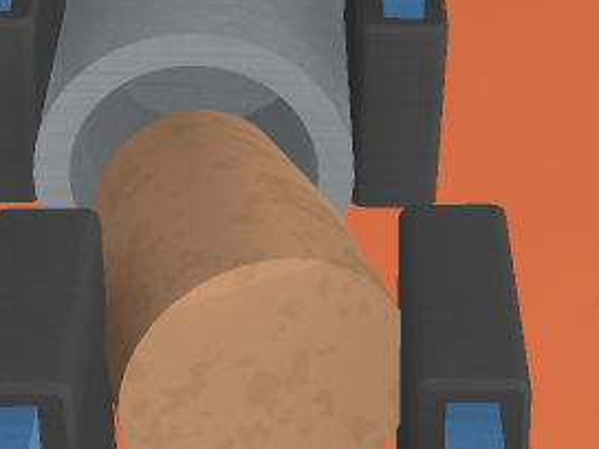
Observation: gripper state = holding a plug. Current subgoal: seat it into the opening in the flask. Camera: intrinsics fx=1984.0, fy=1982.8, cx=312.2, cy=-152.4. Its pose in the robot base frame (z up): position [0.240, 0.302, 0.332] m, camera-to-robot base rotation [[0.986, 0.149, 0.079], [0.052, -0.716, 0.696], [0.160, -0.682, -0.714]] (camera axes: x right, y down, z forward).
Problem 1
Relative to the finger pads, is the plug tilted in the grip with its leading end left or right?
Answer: Left
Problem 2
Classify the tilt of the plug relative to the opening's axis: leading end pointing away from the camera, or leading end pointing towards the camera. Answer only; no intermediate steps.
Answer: Away
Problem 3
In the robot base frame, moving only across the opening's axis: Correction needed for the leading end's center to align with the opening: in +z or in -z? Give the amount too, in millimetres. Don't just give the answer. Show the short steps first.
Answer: Move right ≈ 0.1 mm, along [1.00, 0.03, 0.08]
Move away from the camera ≈ 0.3 mm, along [0.08, -0.40, -0.91]
z: 0.1 × 0.08 + 0.3 × -0.91 = -0.3 mm
Answer: -z, 0.3 mm
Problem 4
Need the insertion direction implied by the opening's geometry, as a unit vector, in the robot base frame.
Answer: [0.00, 0.92, -0.40]
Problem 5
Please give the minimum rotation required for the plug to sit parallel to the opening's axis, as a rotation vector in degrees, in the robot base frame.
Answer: [3, -5, -12]
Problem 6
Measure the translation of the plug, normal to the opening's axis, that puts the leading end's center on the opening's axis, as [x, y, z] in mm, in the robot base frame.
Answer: [0.1, -0.1, -0.3]
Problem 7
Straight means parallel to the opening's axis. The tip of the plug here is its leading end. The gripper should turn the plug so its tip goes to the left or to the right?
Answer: So the tip goes to the right.
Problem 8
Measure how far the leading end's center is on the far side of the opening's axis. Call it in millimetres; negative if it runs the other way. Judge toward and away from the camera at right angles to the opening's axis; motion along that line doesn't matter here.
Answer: -0.3
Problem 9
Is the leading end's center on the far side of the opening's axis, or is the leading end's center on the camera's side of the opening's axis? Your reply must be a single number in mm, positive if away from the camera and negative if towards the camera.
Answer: -0.3
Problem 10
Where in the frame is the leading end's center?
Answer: (191, 196)
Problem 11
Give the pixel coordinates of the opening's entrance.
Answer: (194, 175)
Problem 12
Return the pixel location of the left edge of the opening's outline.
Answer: (69, 167)
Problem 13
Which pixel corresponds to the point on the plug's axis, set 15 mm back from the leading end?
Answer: (233, 301)
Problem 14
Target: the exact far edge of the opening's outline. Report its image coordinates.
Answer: (186, 280)
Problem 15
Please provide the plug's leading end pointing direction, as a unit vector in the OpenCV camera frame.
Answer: [-0.26, -0.35, 0.90]
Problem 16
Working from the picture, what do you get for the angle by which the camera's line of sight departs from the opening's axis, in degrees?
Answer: 32 degrees
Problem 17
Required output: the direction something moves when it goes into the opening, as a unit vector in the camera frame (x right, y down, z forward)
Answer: [-0.02, -0.38, 0.92]
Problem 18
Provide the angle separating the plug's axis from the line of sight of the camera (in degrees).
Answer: 33 degrees
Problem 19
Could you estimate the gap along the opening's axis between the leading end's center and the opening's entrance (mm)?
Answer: 3.5 mm
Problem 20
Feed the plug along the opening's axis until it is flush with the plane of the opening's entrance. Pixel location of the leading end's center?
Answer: (193, 172)
